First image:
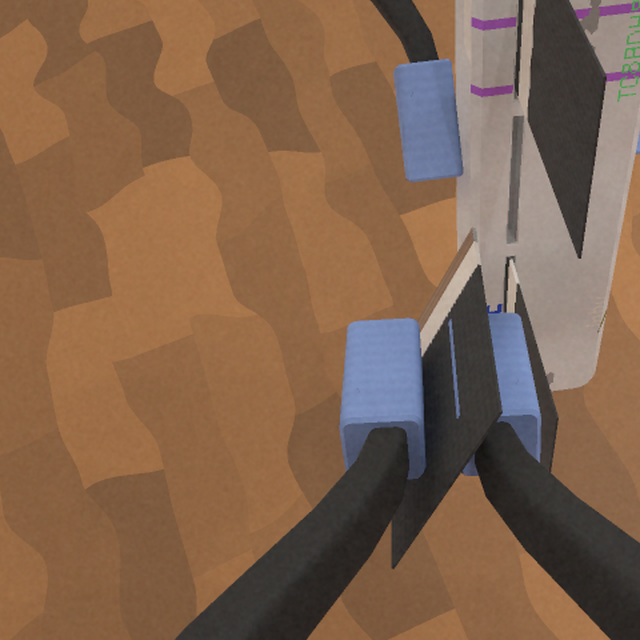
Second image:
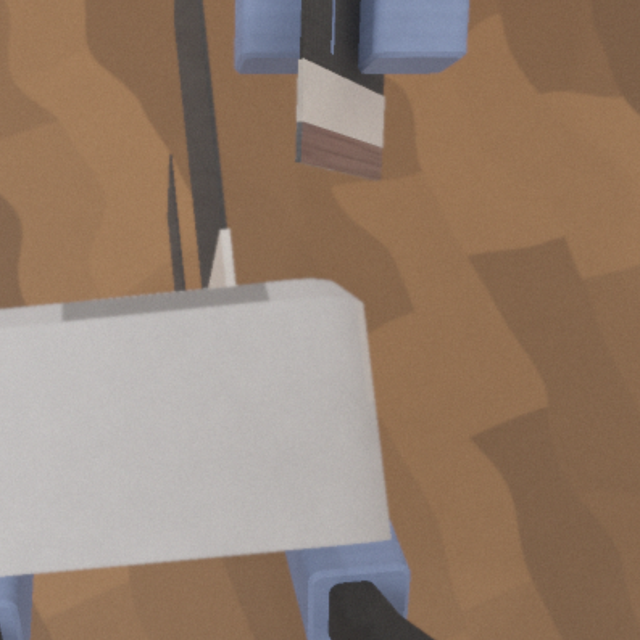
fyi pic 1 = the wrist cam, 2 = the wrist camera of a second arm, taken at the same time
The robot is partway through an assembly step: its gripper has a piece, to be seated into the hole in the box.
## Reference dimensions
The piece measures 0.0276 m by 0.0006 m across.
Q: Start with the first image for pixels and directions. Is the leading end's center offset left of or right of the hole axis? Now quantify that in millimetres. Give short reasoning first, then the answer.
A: Leading end at (431, 300), hole at (515, 185)
Gap along the axis ≈ 24.1 mm
Pushed straight in, it lands at (410, 194)
Its miss has a component of 103.2 px left
Scale that way ≈ 5.92 px/mm
Offset = 103.2 / 5.92 = 17.4 mm
=> left, 17.4 mm
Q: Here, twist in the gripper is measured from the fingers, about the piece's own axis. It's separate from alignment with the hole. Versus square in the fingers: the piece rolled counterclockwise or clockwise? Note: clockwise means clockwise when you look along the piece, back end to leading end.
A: clockwise
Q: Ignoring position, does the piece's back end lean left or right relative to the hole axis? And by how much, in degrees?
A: left, 3°
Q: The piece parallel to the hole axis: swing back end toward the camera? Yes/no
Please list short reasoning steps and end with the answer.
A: If it were straight, the piece would be seen about 49° from end-on
It's seen about 34° from end-on
Its back end leans 49 - 34 = 15° toward the camera, so its leading end points away from the camera
=> no
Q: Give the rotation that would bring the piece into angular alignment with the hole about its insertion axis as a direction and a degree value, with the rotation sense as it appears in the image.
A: anticlockwise 29 deg
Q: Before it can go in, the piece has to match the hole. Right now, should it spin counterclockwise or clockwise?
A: counterclockwise
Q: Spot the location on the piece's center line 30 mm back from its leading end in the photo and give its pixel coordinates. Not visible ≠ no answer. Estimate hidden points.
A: (439, 438)
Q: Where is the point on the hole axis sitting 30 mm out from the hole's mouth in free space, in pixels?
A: (558, 318)
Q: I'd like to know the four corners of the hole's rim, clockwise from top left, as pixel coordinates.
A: (513, 117), (524, 116), (516, 244), (506, 245)
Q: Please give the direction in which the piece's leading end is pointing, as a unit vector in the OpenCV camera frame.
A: [0.01, -0.54, 0.84]
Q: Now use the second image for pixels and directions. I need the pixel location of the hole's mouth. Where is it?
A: (204, 401)
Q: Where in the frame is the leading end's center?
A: (342, 172)
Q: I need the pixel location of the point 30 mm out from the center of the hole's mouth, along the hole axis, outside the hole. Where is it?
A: (177, 142)
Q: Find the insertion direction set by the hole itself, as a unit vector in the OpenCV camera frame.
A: [0.09, 0.99, -0.10]
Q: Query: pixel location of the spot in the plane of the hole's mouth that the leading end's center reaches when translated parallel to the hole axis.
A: (367, 384)
